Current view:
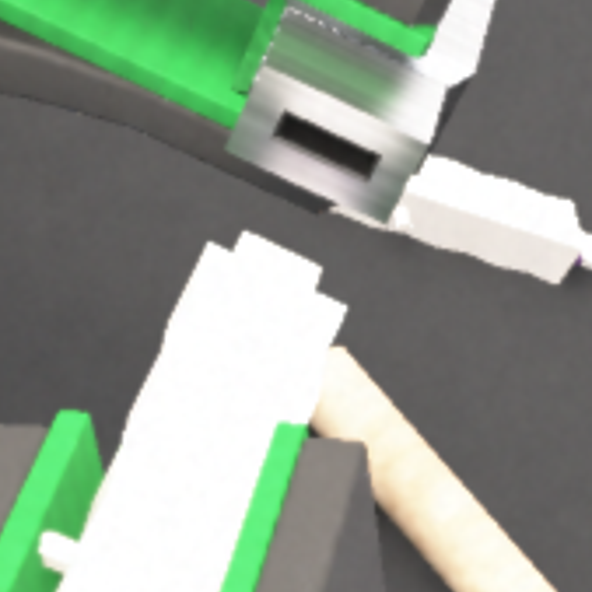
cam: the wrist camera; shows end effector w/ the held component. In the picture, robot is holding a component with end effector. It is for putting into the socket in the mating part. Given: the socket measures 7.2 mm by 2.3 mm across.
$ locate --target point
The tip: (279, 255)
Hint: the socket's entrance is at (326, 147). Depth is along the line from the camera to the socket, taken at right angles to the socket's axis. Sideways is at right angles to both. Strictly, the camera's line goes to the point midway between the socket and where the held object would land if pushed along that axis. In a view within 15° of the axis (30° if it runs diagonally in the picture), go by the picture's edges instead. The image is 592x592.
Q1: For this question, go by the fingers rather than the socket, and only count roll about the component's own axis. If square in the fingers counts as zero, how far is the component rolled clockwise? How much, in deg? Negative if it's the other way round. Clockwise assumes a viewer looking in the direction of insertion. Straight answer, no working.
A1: 29.1
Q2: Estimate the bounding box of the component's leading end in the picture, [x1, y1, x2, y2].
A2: [237, 230, 321, 280]
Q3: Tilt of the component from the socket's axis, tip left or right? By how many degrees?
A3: 0.0°
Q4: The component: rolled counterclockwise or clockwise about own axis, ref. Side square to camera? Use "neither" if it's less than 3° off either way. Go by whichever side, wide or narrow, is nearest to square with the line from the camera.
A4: Clockwise
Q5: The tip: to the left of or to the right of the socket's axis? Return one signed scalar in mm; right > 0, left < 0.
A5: 0
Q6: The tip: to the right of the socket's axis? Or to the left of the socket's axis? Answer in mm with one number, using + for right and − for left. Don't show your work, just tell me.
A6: 0
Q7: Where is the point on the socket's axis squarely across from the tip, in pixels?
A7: (319, 166)
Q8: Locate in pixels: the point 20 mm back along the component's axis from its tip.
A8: (217, 420)
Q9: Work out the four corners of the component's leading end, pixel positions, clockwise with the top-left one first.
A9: (244, 230), (321, 267), (314, 280), (237, 244)
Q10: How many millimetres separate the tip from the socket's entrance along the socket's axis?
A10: 3 mm
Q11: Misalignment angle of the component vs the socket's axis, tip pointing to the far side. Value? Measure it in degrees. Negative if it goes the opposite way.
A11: 0.0
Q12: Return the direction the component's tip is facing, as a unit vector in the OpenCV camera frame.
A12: [0.04, -0.65, 0.76]
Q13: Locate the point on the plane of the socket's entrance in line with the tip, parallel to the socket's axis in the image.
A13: (286, 236)
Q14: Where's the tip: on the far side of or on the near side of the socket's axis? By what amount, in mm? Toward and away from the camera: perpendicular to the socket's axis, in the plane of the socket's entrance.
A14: 9 mm to the far side
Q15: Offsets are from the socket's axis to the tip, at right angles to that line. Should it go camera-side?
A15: Yes.
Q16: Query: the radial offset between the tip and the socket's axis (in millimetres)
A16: 9
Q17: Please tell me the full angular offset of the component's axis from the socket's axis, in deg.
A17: 0.0
